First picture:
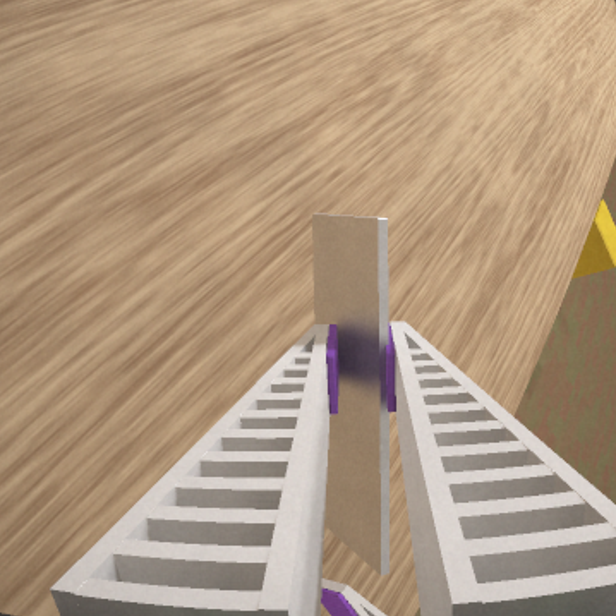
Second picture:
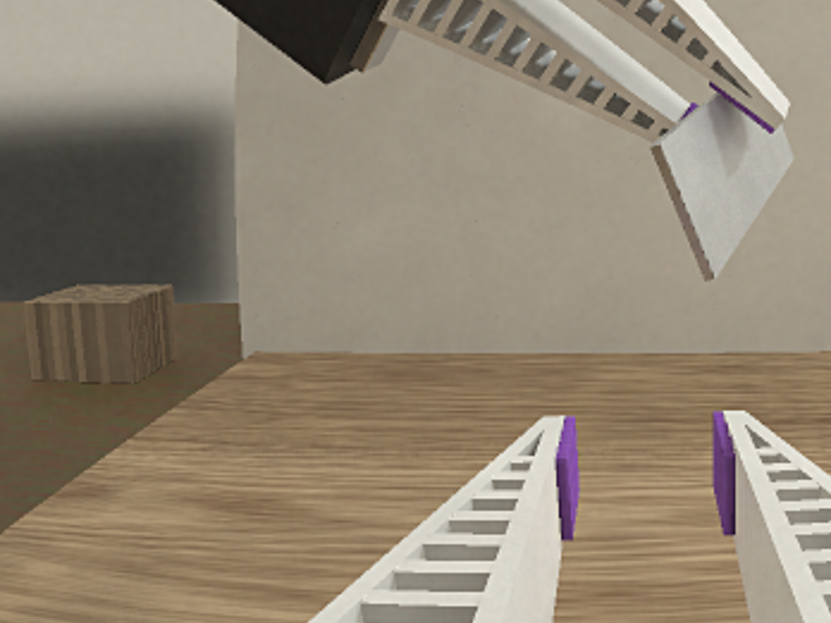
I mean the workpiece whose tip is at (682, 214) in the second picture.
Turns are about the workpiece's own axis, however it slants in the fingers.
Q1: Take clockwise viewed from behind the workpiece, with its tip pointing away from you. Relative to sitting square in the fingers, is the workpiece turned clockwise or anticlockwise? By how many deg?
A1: 30° anticlockwise
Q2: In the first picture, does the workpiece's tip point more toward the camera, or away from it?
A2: away
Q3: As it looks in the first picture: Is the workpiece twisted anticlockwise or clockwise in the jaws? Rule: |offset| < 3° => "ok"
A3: anticlockwise
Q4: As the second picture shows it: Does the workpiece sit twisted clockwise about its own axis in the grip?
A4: yes
